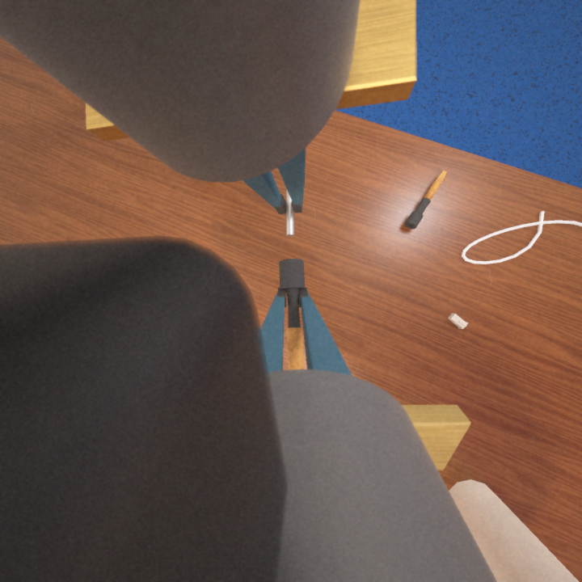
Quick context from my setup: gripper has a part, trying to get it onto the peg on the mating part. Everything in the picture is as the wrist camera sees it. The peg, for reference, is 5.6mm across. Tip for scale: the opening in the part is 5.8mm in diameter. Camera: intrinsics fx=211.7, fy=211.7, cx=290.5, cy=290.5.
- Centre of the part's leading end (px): (291, 261)
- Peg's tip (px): (290, 235)
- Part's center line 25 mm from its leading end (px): (293, 298)
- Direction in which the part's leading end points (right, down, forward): [-0.05, -0.99, 0.11]
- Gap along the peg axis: 19.1 mm
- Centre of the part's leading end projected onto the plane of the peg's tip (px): (290, 234)

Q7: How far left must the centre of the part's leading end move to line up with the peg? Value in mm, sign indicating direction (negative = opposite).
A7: 0.5

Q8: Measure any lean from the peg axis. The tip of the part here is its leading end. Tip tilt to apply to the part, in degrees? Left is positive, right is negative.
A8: -2°

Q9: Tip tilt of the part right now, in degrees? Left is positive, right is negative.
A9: +2°

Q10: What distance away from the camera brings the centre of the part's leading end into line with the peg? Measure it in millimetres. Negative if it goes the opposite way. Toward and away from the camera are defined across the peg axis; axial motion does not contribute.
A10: 2.0
